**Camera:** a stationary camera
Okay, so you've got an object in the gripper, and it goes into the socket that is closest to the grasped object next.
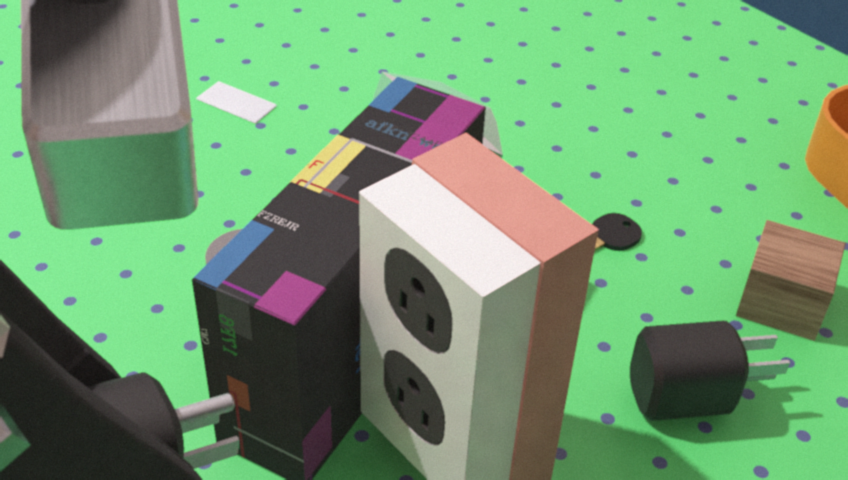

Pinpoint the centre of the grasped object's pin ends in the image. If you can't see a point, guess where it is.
(229, 416)

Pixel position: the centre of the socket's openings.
(417, 301)

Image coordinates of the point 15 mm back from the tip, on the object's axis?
(177, 432)

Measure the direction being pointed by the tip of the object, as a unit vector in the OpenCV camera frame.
[0.85, -0.20, 0.50]

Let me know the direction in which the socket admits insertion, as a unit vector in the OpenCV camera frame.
[0.77, -0.41, 0.48]

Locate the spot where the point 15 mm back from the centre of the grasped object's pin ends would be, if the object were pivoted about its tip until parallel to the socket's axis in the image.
(181, 443)

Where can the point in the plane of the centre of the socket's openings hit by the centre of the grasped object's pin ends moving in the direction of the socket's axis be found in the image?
(415, 309)

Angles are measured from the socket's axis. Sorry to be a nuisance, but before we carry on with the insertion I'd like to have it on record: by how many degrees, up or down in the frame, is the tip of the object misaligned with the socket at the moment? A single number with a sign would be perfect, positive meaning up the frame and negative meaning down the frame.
-13°

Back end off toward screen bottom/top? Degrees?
Toward screen top, 13°

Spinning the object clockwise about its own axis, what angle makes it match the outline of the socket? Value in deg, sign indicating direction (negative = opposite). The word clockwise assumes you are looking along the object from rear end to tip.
-1

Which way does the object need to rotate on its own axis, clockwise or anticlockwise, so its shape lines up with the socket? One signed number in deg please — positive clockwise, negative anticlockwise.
-1

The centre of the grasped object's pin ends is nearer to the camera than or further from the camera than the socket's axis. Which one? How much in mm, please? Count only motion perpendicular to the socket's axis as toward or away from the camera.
3 mm further

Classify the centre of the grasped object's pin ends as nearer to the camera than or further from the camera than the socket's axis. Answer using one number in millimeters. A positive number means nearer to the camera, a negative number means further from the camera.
-3
